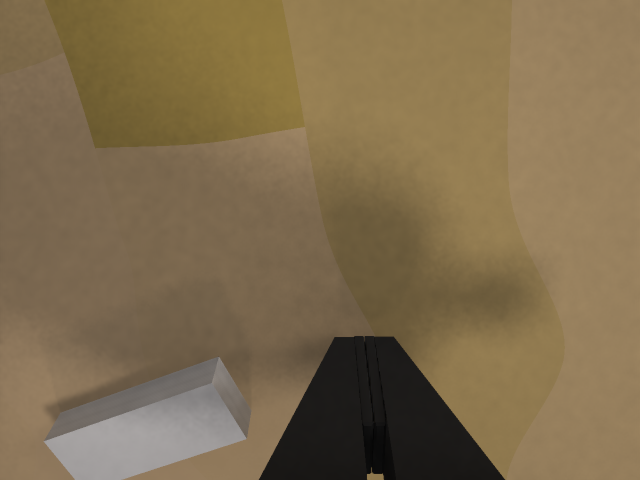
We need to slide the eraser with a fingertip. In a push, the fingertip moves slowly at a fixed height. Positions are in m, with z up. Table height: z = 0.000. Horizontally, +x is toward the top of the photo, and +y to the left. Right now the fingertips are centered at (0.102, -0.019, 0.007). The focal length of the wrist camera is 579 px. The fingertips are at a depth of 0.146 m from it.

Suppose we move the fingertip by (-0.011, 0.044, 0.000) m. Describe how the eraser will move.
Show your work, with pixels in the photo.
The push goes from (363, 358) to (193, 392).
In the photo, it goes mostly left.
The center of mass is at (150, 425).
The push's line passes above the center of mass.
Pushing left, above the center of mass, turns it counterclockwise.
Answer: It slides, and turns counterclockwise by about 5° (seen from above).
